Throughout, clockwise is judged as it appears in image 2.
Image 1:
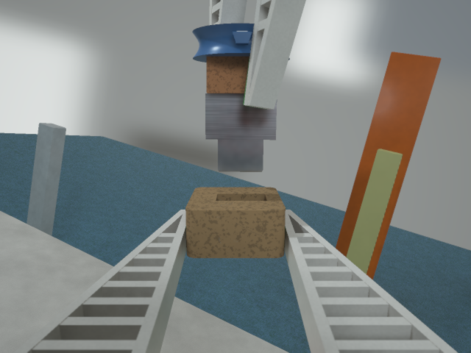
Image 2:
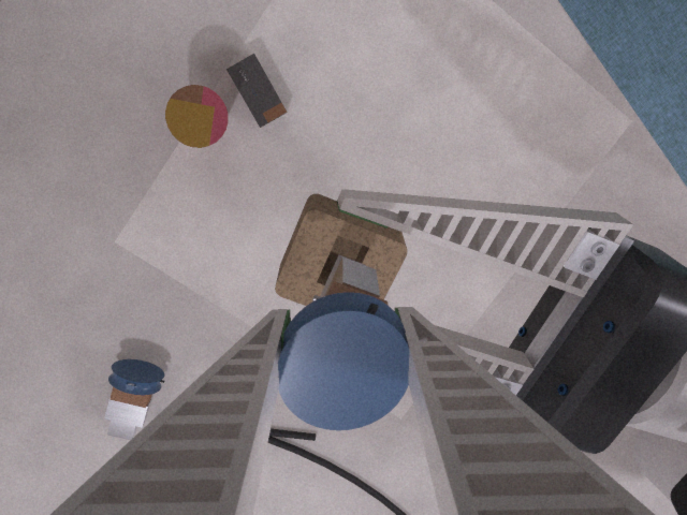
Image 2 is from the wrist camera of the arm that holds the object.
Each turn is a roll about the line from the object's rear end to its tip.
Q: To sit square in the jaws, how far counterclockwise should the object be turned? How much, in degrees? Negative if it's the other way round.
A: +24
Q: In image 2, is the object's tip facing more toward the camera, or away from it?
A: Away
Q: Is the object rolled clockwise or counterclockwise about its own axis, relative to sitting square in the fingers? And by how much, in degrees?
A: Clockwise, 24°
